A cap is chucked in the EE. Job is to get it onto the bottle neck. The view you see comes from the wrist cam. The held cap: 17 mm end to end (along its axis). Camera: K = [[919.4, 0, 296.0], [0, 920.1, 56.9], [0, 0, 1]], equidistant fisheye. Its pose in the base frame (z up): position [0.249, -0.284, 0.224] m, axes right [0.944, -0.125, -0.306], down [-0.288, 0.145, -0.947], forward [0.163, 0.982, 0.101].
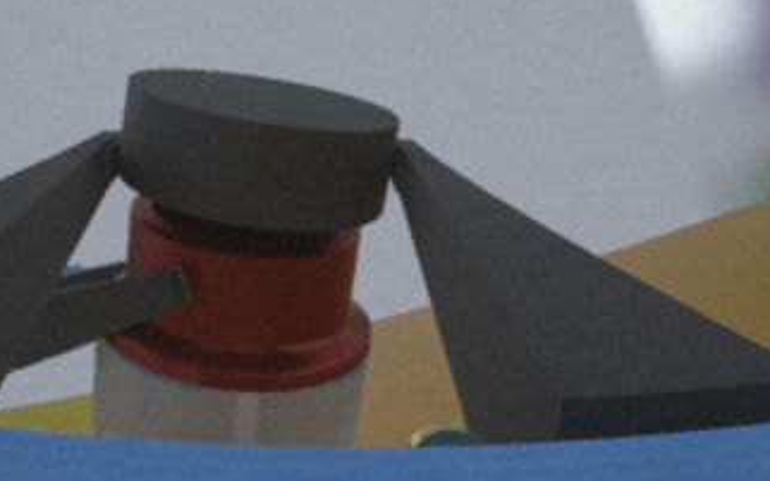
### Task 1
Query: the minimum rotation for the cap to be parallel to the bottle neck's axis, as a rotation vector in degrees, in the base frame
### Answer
[1, -3, -1]
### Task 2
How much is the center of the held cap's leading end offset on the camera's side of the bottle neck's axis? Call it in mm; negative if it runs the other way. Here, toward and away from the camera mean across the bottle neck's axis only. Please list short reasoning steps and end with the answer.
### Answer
Leading end at [250, 187], bottle neck at [246, 211]
Gap along the axis ≈ 6.8 mm
Pushed straight on, it lands at [246, 220]
Its miss has a component of 9.9 px nearer to the camera
Scale that way ≈ 1.64 px/mm
Offset = 9.9 / 1.64 = 6.0 mm
Answer: 6.0
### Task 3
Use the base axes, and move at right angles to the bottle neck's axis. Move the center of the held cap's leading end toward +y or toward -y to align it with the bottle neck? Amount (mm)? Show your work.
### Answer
Move to the right ≈ -0.2 mm, along [0.91, -0.07, -0.41]
Move further from the camera ≈ 6.0 mm, along [0.19, 0.95, 0.25]
y: -0.2 × -0.07 + 6.0 × 0.95 = 5.7 mm
Answer: +y, 5.7 mm
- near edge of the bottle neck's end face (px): [242, 250]
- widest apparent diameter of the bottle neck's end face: 222 px
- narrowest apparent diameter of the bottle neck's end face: 70 px
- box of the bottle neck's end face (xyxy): [135, 177, 356, 252]
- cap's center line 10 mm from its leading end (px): [258, 135]
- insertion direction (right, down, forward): [-0.12, 0.98, 0.15]
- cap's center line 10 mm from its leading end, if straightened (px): [256, 135]
